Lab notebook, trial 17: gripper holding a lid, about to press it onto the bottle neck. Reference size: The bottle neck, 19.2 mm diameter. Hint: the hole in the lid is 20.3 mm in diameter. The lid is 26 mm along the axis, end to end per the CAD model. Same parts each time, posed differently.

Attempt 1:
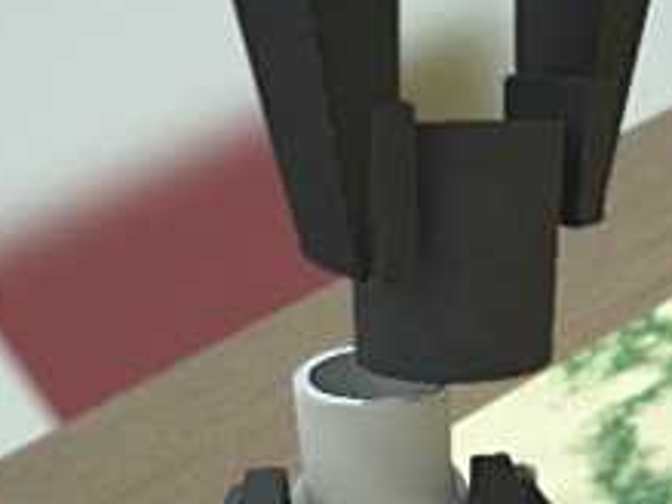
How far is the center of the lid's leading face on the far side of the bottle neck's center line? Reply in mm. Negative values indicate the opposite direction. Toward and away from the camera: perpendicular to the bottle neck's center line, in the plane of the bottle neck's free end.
-0.4
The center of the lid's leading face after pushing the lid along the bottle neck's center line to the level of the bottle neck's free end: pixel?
x=453, y=370

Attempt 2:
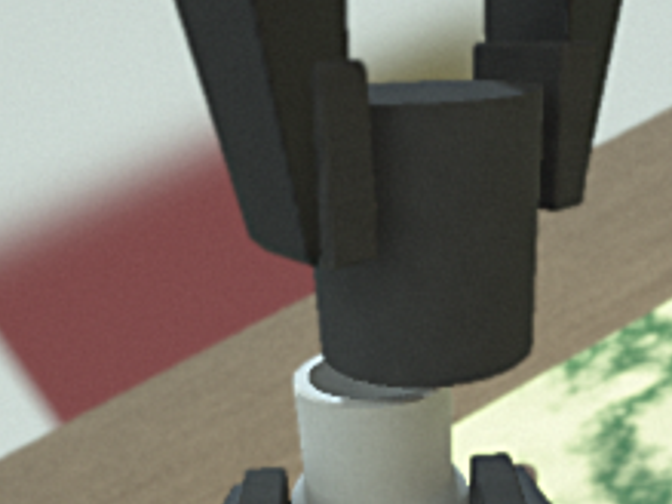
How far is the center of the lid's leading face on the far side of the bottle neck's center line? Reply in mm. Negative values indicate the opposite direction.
-6.4
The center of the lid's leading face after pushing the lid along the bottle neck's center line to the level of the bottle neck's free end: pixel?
x=428, y=391

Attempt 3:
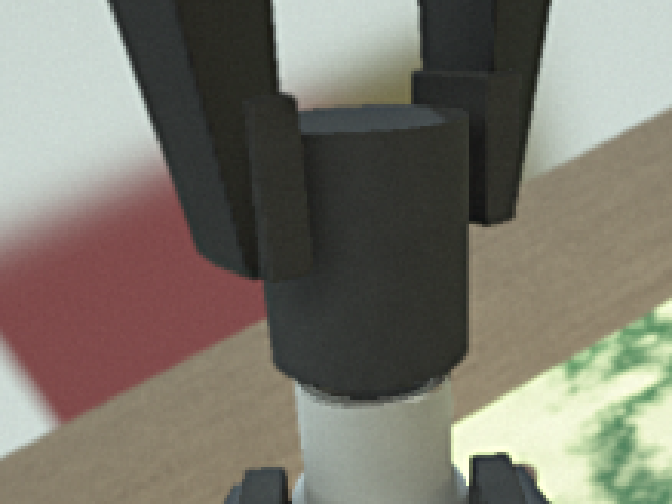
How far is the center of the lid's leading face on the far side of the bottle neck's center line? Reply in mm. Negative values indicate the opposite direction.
0.0
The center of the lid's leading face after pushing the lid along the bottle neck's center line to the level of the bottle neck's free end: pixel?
x=372, y=372

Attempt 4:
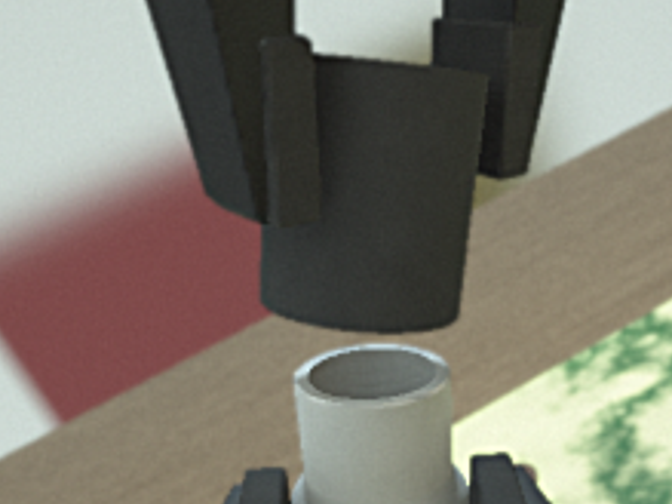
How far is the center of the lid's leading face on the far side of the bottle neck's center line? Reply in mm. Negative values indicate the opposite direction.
1.4
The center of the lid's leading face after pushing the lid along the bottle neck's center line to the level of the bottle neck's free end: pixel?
x=364, y=367

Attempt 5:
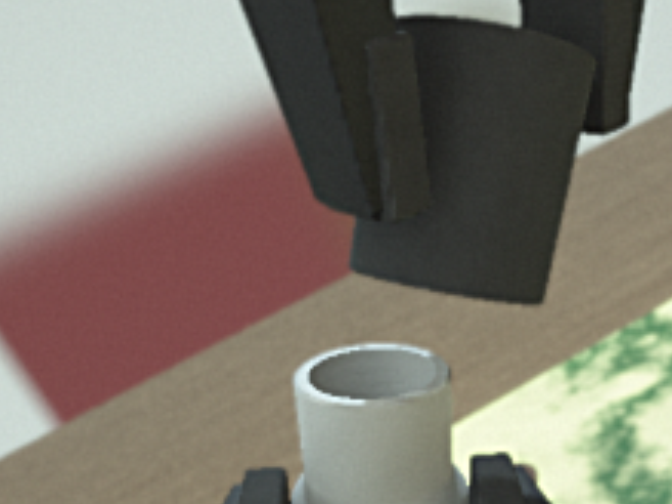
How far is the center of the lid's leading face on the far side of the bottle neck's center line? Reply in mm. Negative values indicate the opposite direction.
2.7
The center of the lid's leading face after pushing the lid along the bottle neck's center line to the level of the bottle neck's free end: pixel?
x=447, y=360

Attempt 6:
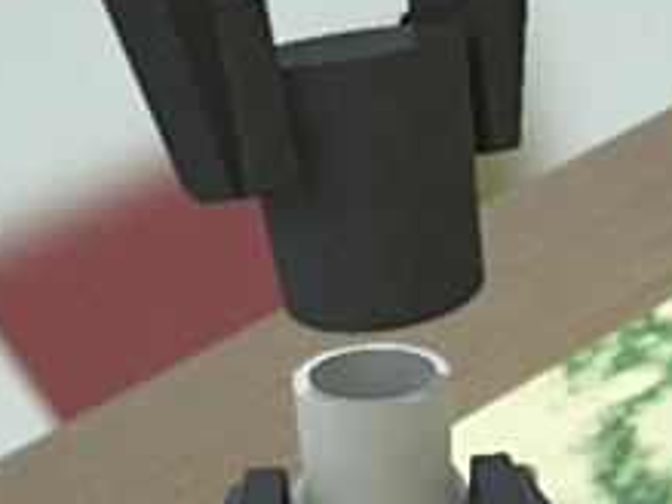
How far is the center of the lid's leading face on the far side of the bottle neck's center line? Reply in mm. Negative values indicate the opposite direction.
1.1
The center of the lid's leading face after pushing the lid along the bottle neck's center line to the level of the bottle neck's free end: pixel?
x=388, y=367

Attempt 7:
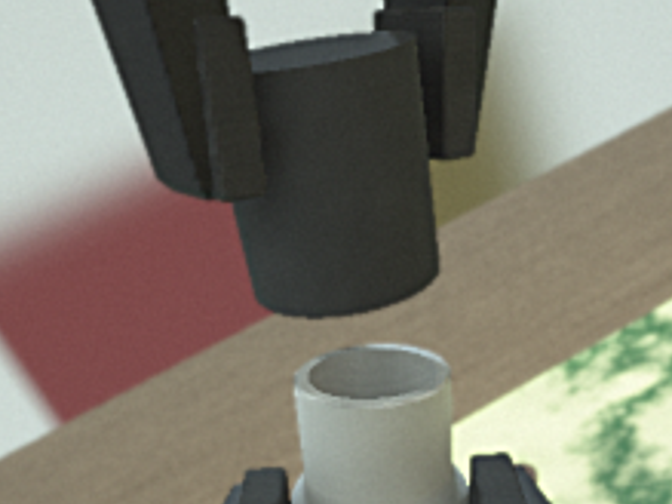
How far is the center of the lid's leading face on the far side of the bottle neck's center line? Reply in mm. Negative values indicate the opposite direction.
8.8
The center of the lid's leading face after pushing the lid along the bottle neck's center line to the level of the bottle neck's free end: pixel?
x=353, y=346

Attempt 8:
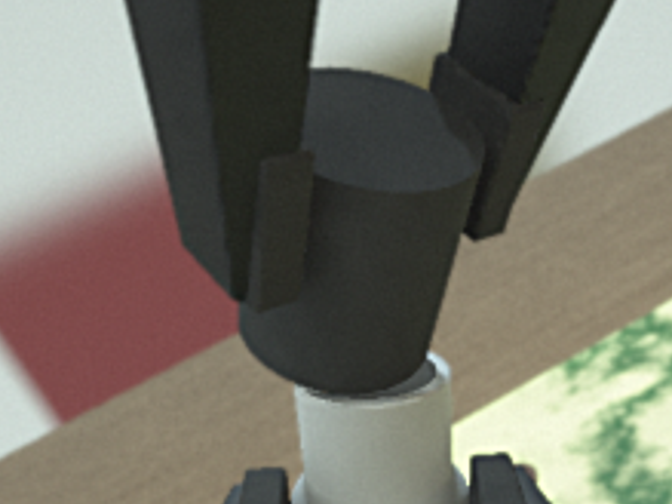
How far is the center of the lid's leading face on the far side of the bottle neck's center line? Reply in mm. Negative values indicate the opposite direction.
3.4
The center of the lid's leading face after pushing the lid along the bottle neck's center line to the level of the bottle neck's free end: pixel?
x=338, y=363
